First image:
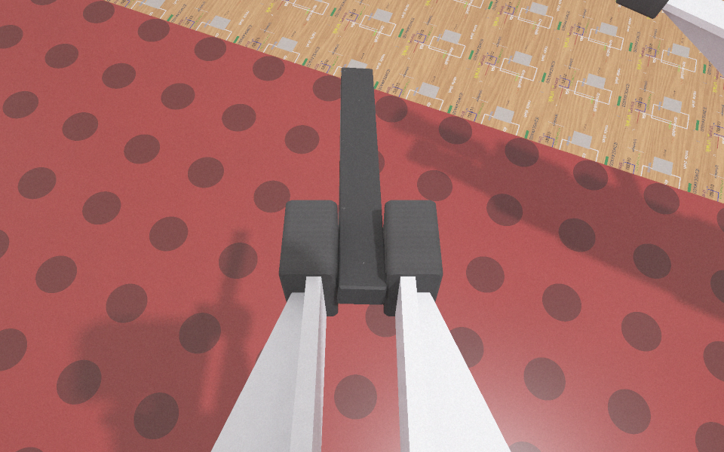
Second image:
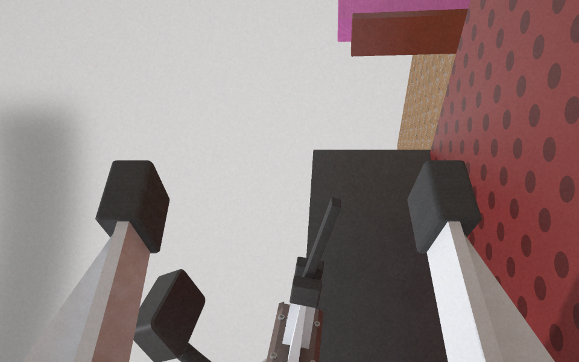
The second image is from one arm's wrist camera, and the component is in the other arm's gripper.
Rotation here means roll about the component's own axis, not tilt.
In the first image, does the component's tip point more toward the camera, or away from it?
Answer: Away
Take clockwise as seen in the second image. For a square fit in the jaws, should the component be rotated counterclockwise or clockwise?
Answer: Clockwise
